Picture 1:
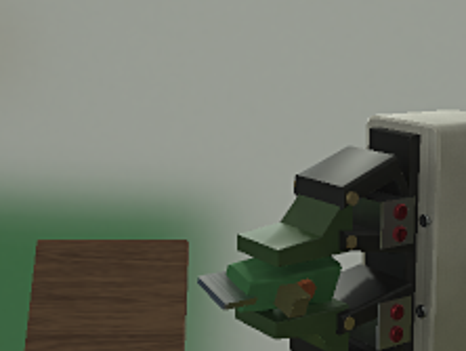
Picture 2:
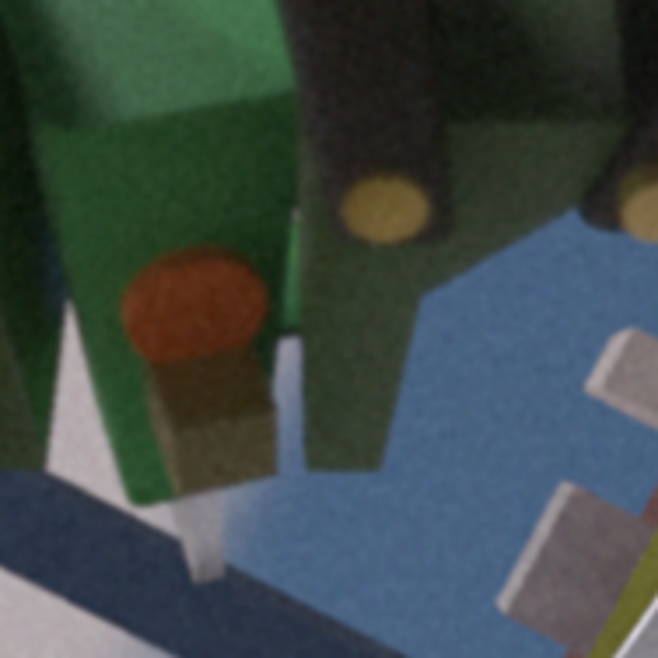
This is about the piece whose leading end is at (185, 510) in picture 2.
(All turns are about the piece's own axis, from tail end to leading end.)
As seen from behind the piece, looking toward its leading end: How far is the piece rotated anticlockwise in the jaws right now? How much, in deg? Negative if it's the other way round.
+19
